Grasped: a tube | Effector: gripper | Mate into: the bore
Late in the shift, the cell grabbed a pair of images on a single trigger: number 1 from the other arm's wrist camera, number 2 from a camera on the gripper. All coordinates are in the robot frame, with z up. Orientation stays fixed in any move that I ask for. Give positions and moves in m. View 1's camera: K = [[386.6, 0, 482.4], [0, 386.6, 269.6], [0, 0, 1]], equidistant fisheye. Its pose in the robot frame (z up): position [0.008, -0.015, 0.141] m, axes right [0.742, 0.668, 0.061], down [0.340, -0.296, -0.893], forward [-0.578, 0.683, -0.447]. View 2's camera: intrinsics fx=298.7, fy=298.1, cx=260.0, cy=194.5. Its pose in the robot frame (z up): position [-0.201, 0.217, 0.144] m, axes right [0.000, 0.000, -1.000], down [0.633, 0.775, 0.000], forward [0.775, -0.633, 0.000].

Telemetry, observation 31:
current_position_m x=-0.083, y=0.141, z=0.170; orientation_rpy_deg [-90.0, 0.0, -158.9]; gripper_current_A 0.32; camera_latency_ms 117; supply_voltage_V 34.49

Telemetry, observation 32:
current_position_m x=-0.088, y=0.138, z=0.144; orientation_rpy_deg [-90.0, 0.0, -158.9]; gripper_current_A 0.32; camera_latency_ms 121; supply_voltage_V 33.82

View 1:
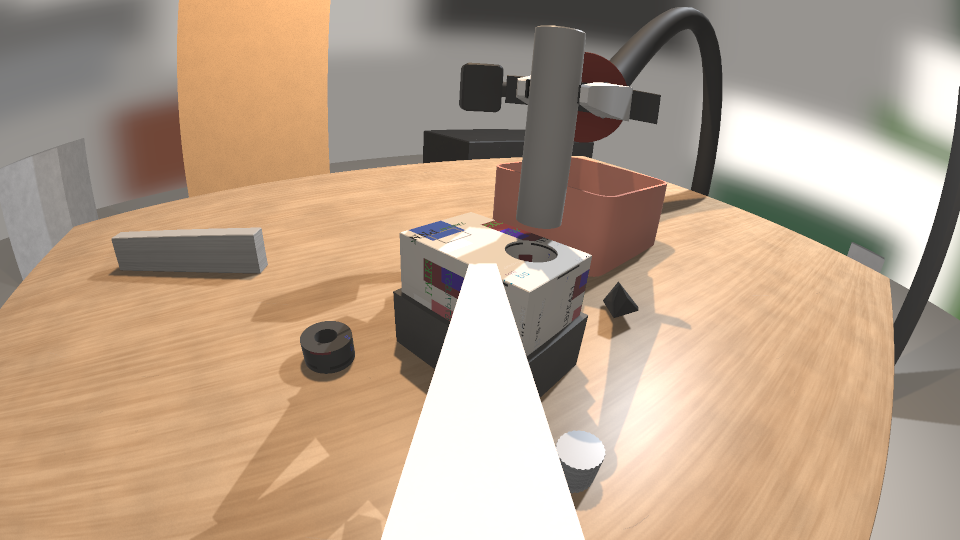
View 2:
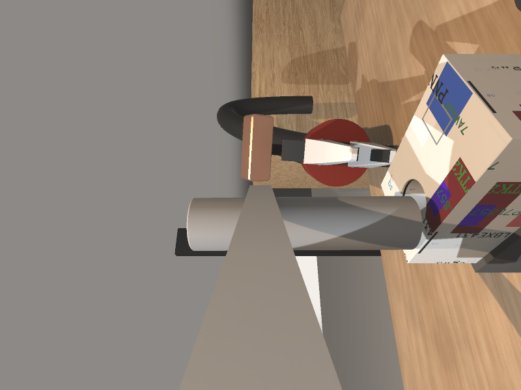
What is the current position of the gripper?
x=-0.088, y=0.138, z=0.144
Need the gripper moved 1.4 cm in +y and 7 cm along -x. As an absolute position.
x=-0.158, y=0.152, z=0.144
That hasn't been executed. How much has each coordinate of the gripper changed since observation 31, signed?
x=-0.005, y=-0.003, z=-0.026
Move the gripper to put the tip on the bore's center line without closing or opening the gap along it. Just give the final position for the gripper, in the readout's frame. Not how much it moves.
x=-0.080, y=0.122, z=0.144
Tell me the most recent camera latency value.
121 ms
